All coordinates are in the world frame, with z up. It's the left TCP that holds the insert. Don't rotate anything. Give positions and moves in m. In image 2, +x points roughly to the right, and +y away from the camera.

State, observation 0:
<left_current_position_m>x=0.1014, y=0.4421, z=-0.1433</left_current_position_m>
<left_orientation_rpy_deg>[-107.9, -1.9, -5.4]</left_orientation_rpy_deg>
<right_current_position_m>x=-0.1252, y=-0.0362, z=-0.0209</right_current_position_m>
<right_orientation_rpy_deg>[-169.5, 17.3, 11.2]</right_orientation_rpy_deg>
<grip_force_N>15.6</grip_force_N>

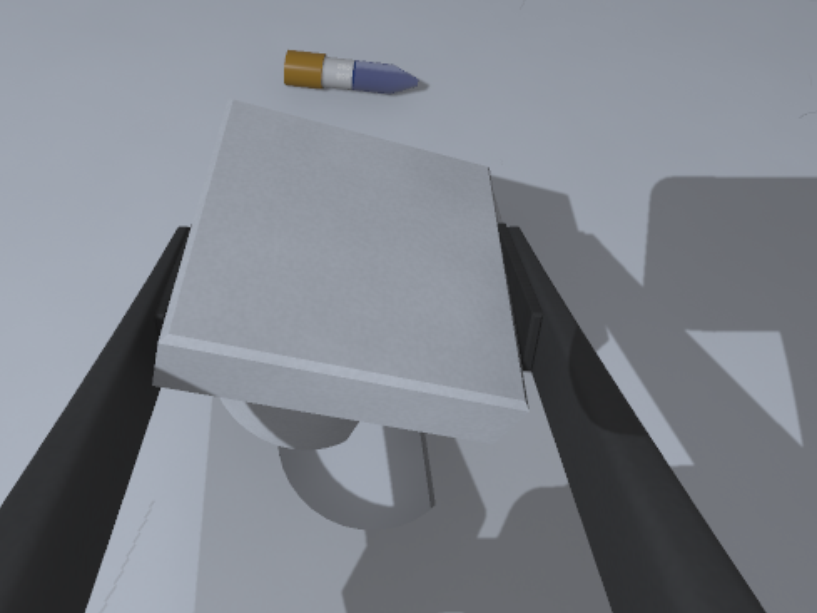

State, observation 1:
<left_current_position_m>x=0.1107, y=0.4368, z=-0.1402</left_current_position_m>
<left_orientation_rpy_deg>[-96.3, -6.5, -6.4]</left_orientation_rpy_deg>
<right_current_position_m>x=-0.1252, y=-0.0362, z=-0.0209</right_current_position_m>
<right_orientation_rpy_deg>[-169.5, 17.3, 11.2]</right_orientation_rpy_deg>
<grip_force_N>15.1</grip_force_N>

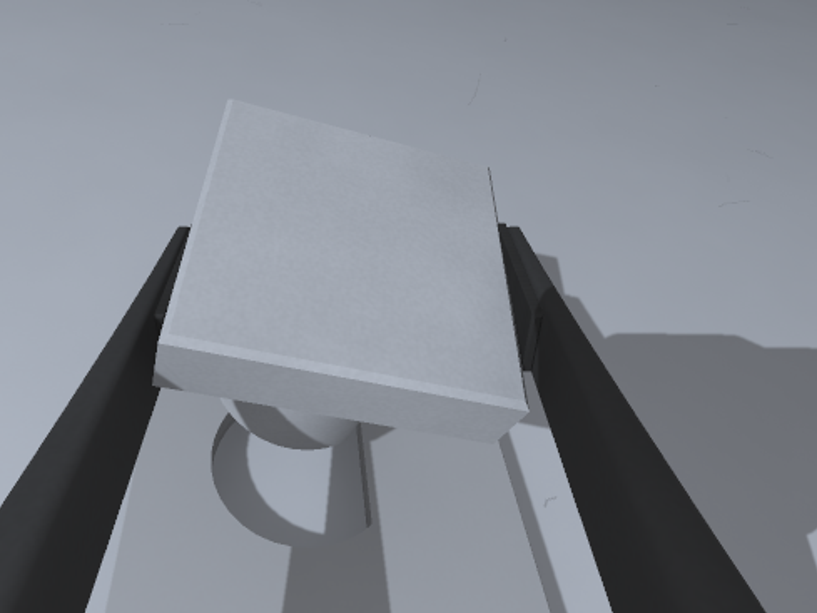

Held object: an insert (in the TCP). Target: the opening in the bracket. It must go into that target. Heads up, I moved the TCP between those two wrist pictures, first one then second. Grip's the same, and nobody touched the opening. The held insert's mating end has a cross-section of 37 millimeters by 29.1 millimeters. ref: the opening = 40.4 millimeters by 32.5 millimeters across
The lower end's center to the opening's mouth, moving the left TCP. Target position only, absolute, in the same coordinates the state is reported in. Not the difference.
x=0.1128, y=0.4272, z=-0.1580
